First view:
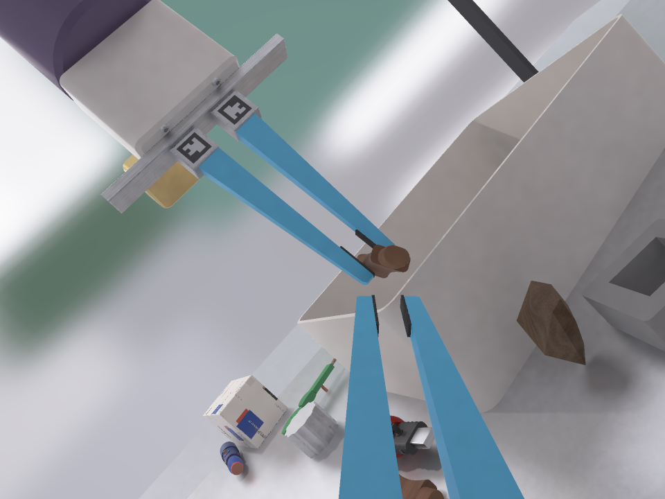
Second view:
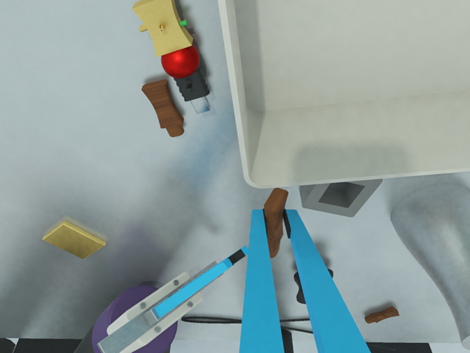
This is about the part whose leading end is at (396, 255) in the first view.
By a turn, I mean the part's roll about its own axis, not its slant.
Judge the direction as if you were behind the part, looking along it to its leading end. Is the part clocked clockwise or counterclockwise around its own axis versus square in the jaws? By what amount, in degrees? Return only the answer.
26° clockwise

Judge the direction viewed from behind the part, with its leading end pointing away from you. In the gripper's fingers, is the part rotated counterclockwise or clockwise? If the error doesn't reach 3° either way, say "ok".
Clockwise

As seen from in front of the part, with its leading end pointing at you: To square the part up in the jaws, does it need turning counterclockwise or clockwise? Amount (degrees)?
26° clockwise
